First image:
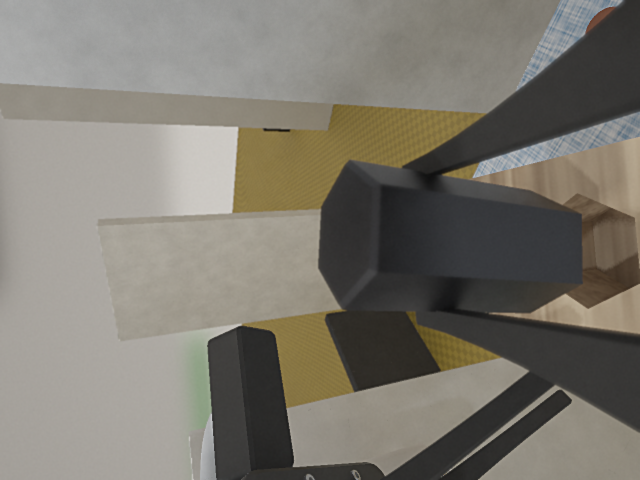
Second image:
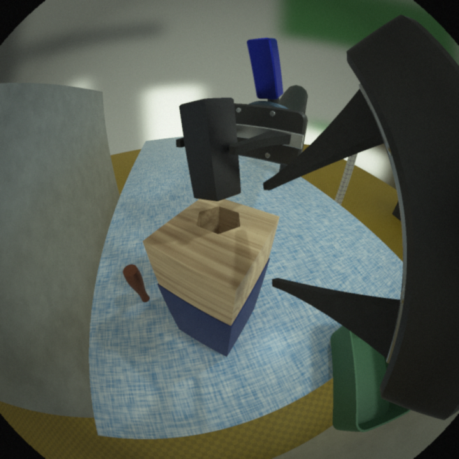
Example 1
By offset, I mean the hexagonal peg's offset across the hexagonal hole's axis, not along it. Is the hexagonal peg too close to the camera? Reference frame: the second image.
No.
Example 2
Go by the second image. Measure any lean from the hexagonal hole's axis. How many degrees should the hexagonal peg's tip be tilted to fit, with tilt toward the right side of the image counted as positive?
-7.3°
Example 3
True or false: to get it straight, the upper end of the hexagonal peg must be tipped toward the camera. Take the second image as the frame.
True
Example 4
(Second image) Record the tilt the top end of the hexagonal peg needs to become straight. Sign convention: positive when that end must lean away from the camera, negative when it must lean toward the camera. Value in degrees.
-4.4°
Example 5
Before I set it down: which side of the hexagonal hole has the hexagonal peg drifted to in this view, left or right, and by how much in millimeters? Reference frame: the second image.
Left, 1.0 millimeters
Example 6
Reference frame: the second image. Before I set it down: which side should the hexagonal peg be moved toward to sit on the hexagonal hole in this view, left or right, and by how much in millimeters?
Right, 1.0 millimeters
